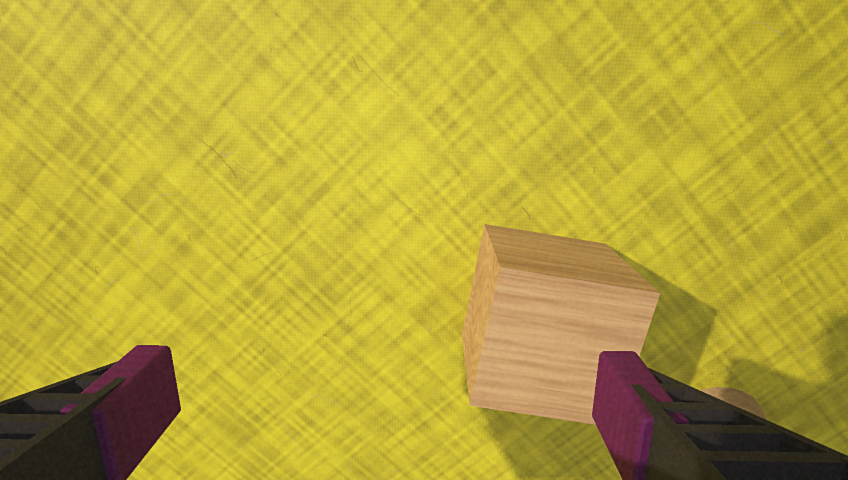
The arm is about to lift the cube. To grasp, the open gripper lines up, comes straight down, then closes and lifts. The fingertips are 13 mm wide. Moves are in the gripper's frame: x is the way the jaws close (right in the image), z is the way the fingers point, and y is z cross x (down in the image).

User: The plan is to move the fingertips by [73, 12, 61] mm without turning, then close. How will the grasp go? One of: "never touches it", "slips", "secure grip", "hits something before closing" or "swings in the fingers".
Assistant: hits something before closing

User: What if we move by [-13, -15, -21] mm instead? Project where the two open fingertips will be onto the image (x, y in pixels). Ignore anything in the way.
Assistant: [13, 369] and [563, 376]

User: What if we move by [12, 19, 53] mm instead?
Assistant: [305, 337] and [575, 340]

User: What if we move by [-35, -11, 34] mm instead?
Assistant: [108, 270] and [427, 273]

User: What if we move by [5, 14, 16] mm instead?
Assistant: [239, 391] and [590, 396]

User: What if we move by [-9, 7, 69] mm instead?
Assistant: [253, 284] and [502, 287]

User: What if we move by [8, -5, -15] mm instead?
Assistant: [171, 403] and [669, 410]

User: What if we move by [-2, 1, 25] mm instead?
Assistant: [220, 327] and [555, 331]
